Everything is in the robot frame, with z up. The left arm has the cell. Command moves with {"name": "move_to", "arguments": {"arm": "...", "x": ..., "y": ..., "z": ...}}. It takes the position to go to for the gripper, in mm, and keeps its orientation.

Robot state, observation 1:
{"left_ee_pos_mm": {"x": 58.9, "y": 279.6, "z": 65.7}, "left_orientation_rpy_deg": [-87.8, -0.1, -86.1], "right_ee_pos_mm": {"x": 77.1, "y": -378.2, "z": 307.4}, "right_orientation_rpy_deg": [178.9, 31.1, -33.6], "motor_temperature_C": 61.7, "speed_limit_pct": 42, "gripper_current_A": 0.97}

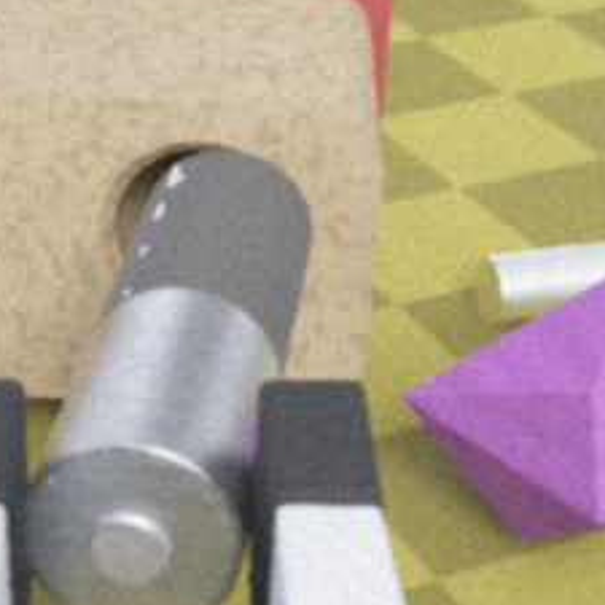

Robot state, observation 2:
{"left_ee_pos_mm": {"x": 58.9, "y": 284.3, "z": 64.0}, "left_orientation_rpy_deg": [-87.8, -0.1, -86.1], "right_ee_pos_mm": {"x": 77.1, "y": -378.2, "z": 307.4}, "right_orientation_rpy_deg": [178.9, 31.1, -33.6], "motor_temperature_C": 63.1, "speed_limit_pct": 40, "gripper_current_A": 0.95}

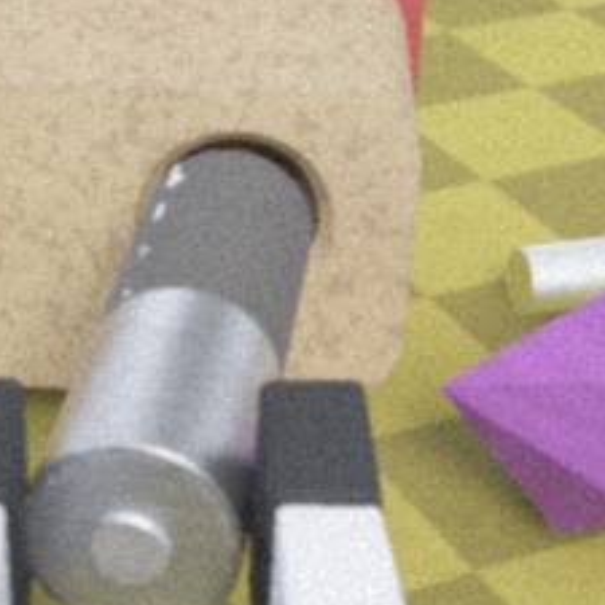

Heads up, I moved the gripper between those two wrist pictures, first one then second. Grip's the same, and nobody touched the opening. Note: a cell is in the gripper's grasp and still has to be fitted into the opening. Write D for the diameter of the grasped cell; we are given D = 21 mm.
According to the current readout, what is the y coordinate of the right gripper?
-378.2 mm
